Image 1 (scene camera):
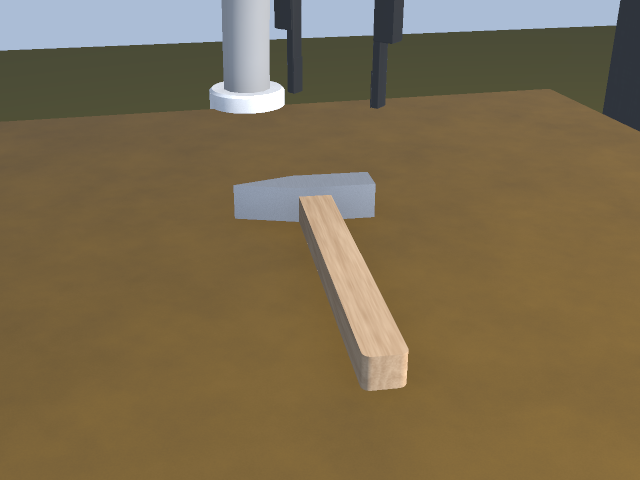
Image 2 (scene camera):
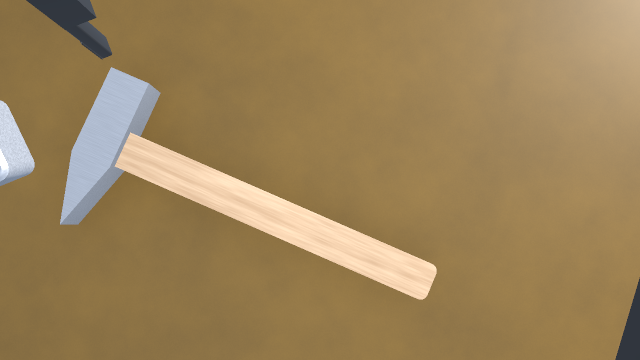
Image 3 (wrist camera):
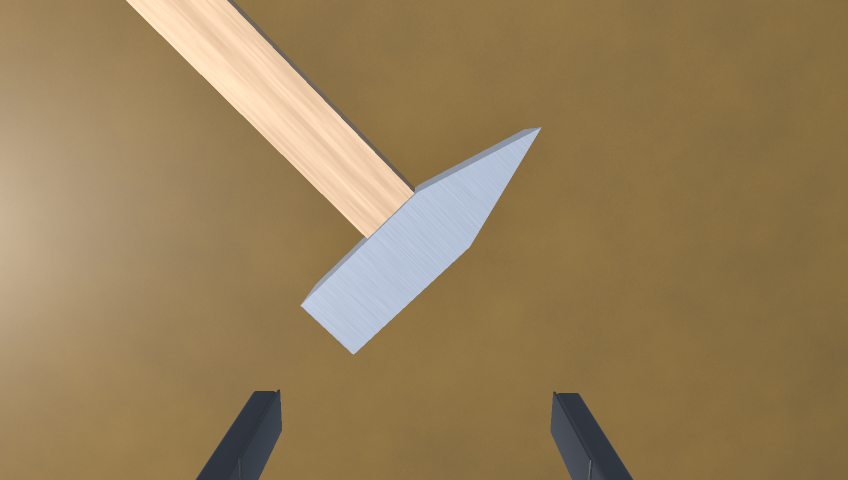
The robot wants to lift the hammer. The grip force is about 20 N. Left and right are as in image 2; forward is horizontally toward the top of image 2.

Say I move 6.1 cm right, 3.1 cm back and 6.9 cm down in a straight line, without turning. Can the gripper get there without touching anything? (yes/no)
no
